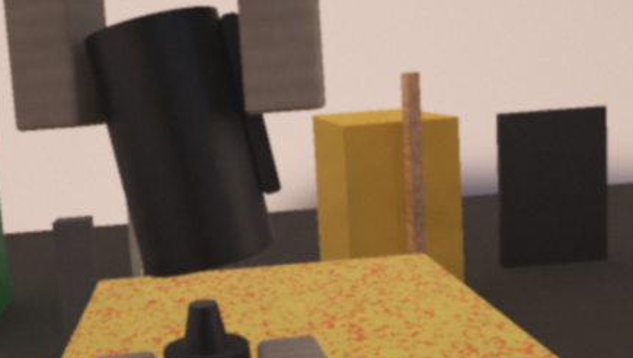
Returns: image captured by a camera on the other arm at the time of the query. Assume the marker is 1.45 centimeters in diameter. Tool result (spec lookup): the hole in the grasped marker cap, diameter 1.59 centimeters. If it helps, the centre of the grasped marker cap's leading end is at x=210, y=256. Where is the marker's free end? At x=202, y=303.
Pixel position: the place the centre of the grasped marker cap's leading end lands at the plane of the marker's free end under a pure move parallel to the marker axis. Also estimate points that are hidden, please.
x=215, y=316

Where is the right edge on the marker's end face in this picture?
x=217, y=301

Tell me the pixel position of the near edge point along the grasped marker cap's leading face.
x=212, y=269

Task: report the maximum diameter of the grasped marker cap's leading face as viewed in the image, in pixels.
135

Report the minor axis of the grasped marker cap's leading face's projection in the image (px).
24

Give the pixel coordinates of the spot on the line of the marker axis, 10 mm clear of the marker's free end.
x=197, y=237

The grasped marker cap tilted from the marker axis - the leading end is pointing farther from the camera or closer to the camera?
closer

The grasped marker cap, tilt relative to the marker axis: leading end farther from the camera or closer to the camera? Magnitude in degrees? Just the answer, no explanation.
2° closer

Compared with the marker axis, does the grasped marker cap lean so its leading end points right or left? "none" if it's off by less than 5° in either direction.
right

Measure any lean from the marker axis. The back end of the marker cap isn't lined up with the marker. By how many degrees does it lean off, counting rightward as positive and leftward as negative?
-10°

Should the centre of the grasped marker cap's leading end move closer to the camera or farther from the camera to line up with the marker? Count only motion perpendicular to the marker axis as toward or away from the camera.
farther

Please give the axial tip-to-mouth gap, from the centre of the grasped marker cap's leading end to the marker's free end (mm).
8.6

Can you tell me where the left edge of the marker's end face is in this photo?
x=188, y=304

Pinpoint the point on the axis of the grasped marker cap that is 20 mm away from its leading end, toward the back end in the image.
x=174, y=116

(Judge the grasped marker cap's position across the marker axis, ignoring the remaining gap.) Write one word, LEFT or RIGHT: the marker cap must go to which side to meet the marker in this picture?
LEFT

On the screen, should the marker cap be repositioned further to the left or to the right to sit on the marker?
It should be repositioned further to the left.
